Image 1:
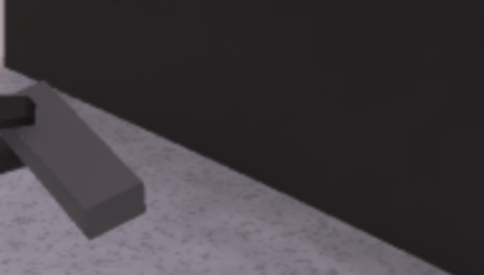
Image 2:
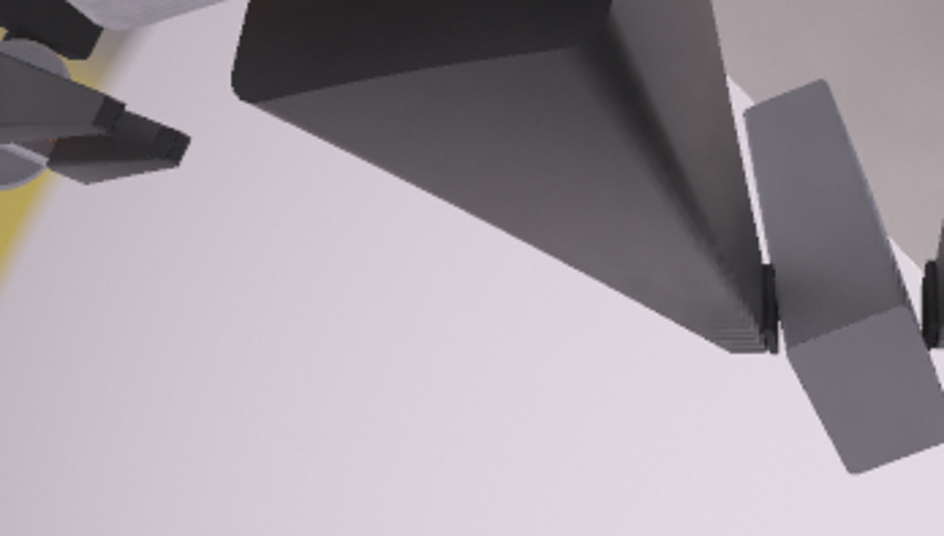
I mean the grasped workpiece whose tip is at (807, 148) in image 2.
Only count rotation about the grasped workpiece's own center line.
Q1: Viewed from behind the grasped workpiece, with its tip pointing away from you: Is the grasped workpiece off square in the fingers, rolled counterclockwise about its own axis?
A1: yes

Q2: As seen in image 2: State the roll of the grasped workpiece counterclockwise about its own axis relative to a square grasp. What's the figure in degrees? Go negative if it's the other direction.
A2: 19

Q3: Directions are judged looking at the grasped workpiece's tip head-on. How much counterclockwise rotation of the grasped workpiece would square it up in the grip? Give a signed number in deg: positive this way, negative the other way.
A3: 19
